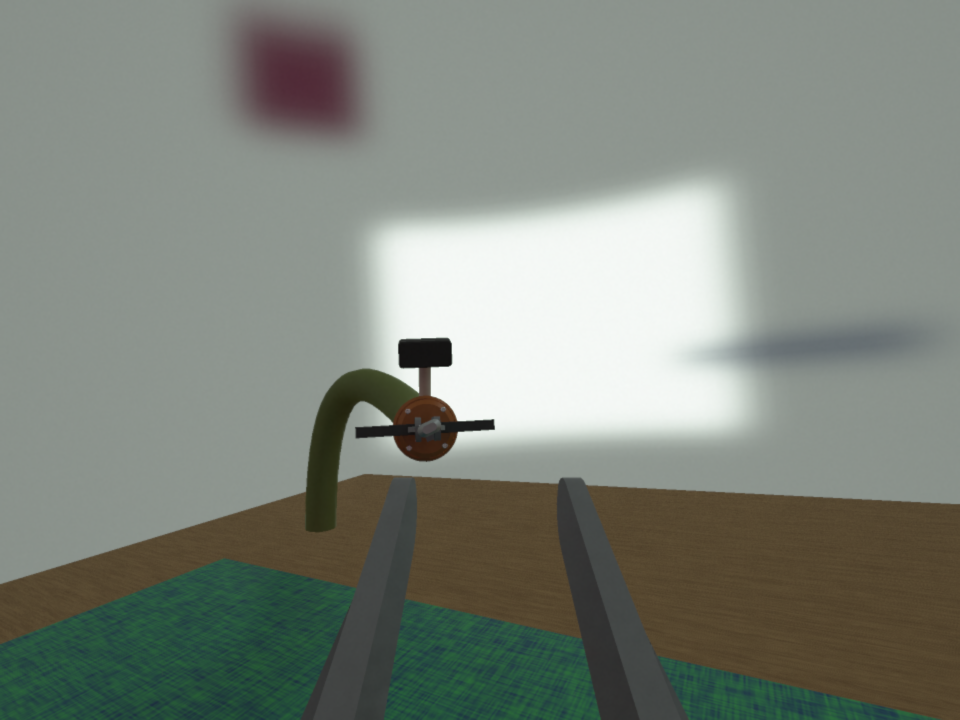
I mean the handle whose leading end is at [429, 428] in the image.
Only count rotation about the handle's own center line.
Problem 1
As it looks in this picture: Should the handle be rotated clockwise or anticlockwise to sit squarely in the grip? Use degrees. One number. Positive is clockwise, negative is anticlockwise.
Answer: 23
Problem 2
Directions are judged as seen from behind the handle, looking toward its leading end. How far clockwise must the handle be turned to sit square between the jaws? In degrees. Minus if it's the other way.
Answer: -23
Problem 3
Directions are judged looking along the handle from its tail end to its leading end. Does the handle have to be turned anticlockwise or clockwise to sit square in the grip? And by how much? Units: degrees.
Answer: 23° anticlockwise
